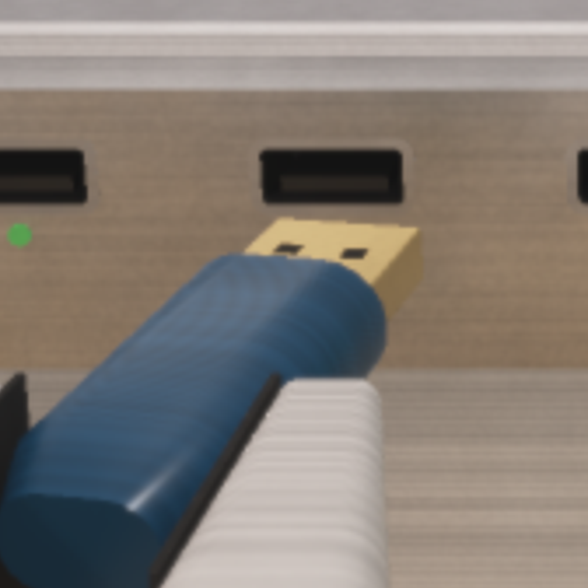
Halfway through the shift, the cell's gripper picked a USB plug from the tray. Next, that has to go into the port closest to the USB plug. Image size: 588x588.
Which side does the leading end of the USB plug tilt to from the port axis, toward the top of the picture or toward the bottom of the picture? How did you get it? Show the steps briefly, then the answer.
Leading end at (351, 248)
30 mm back along its center line: (179, 437)
If it were straight, that would be at (256, 400)
The difference has a component of 40.3 px toward the bottom of the picture
At about 14.52 px/mm, that's 40.3 / 14.52 = 2.8 mm
Its tail end leans asin(2.8 / 30) = 5° that way, so its leading end points toward the top of the picture
Final answer: up
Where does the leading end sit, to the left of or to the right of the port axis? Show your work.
Leading end at (351, 248), port at (332, 176)
Gap along the axis ≈ 19.8 mm
Pushed straight in, it lands at (395, 176)
Its miss has a component of 63.9 px right
Scale that way ≈ 11.19 px/mm
Offset = 63.9 / 11.19 = 5.7 mm
Final answer: right
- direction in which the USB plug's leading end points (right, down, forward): [0.18, -0.32, 0.93]
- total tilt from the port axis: 11 deg
